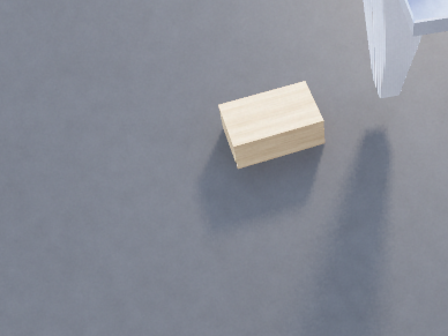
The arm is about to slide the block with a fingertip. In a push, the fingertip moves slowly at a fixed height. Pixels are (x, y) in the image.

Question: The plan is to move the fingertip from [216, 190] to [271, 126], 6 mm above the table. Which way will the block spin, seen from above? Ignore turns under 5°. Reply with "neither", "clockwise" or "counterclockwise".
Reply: clockwise
